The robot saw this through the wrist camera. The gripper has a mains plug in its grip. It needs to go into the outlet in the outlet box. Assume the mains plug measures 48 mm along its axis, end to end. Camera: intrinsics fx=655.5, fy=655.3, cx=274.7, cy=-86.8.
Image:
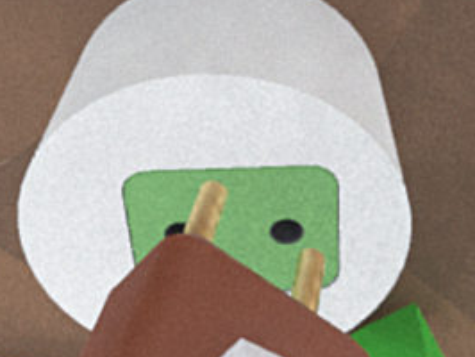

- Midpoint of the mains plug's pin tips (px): [264, 222]
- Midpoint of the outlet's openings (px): [234, 233]
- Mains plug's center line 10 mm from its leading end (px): [249, 280]
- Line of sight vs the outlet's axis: 48°
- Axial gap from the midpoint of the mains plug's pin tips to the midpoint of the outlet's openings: 10.6 mm
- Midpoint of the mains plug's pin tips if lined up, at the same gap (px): [230, 286]
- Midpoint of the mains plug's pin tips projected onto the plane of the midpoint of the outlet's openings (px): [265, 172]
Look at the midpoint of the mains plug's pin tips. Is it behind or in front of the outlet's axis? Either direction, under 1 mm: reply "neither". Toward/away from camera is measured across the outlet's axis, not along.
In front
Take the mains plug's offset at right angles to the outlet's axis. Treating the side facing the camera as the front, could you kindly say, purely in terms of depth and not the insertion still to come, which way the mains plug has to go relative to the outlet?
Toward the back
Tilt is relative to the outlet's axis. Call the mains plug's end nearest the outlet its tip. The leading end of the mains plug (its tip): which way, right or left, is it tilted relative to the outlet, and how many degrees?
Right, 11°
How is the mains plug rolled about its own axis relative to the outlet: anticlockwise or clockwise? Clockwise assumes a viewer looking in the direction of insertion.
Clockwise
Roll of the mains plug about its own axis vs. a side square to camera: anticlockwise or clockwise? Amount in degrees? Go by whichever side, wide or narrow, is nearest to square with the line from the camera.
25° clockwise
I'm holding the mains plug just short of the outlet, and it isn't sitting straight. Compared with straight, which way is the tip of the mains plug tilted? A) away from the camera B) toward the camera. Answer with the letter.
B
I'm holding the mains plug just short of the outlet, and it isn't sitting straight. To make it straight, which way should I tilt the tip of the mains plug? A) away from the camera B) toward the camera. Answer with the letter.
A
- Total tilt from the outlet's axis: 11°
